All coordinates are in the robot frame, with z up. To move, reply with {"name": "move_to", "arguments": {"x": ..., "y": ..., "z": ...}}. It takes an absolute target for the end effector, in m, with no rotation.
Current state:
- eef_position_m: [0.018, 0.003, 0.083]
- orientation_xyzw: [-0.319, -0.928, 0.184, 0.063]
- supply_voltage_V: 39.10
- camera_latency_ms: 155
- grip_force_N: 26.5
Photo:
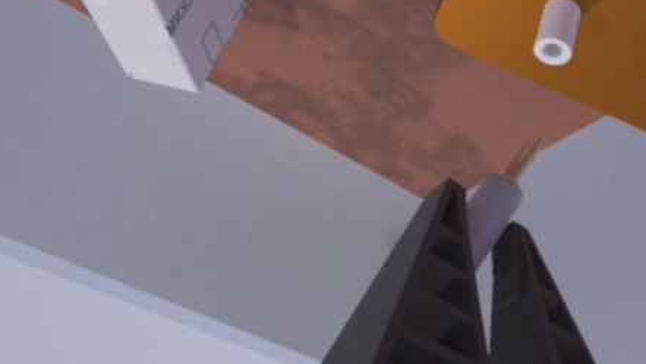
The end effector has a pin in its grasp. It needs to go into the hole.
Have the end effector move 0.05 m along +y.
{"name": "move_to", "arguments": {"x": 0.018, "y": 0.053, "z": 0.083}}
